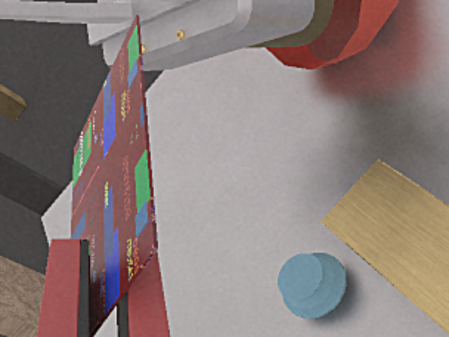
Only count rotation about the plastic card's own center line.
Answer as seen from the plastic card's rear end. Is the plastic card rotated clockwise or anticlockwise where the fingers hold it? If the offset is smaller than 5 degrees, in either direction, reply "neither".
clockwise
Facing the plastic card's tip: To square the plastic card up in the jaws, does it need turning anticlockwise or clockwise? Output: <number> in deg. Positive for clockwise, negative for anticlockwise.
21
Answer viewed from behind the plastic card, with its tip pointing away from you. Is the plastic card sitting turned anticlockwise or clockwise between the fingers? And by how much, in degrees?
clockwise, 21 degrees
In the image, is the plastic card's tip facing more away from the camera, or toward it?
away
